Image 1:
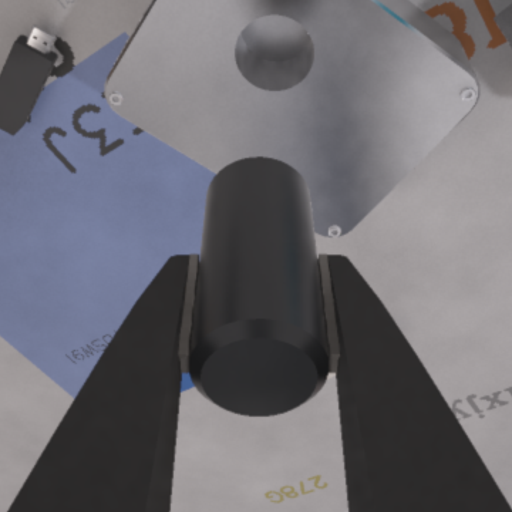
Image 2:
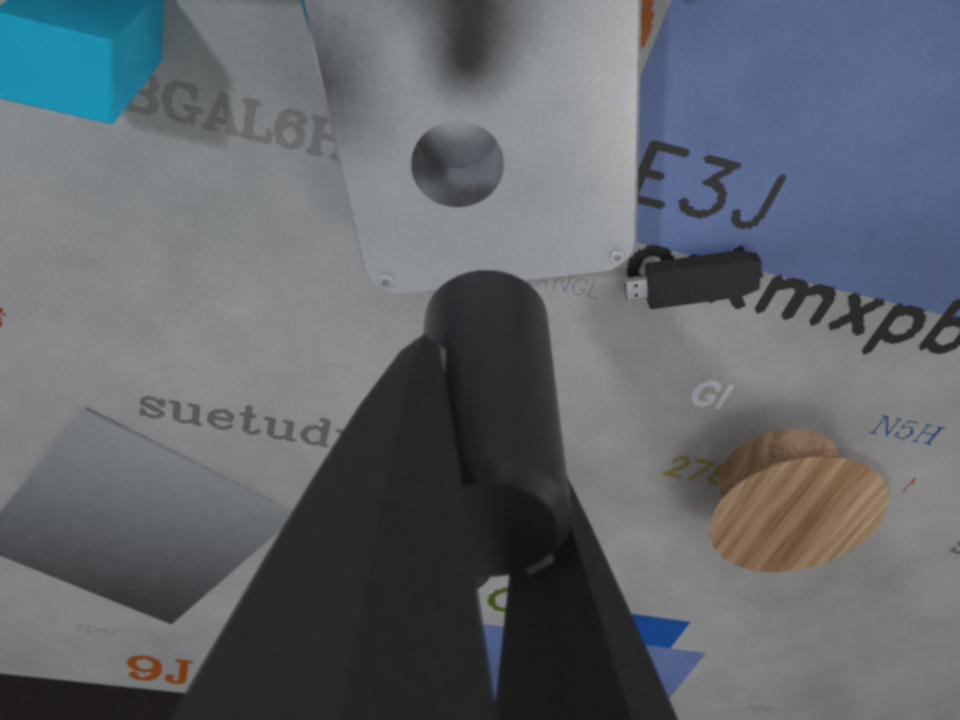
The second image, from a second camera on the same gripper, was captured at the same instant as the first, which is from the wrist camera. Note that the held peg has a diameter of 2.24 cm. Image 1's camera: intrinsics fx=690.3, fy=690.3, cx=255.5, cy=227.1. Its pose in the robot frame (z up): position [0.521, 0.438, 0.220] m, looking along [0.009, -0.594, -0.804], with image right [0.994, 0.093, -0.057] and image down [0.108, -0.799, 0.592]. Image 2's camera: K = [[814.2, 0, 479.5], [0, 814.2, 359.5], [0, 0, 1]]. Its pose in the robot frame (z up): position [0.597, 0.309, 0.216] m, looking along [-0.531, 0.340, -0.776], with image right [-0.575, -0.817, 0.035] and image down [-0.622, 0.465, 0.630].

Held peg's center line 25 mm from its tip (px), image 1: (258, 271)
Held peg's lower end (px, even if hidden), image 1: (258, 196)
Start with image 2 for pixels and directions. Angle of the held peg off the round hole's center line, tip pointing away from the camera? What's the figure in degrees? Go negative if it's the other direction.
+3
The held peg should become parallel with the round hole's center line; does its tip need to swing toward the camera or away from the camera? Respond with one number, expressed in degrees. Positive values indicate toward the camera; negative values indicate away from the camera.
+3
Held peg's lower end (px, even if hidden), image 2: (486, 317)
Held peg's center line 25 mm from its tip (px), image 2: (486, 405)
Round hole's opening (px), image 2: (457, 165)
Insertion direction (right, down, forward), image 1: [0.06, -0.59, 0.80]
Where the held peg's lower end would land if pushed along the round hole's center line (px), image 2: (474, 156)
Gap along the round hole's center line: 67.1 mm
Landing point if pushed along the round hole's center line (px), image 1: (270, 69)
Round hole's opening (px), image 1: (274, 54)
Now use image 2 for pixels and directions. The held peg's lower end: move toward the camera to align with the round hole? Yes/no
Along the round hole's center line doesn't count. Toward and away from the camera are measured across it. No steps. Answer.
No
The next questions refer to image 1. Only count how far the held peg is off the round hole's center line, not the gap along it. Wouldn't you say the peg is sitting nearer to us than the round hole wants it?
No
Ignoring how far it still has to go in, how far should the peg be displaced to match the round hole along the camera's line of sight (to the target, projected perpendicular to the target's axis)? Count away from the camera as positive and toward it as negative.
-4.8 mm
